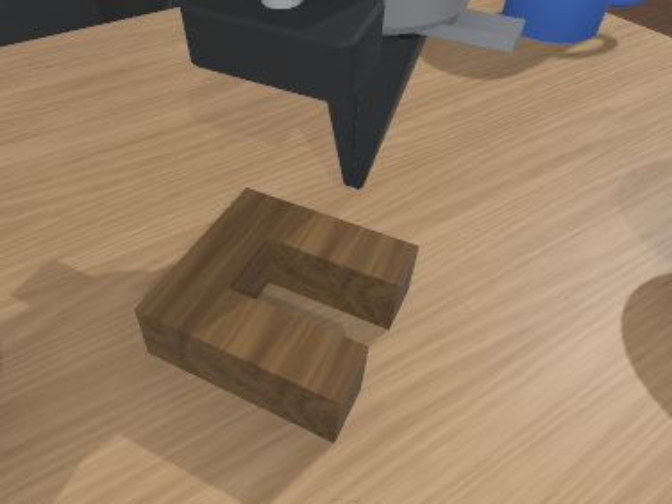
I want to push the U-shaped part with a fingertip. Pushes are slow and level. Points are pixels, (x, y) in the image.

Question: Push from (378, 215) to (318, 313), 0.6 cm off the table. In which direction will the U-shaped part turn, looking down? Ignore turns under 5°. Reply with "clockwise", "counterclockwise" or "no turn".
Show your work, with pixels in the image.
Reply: In the image, it goes mostly down.
The center of mass is at (274, 294). Projected to the push's height, it's at (275, 307).
The push's line passes right of the center of mass.
Pushing down, right of the center of mass, turns it clockwise.
Answer: clockwise
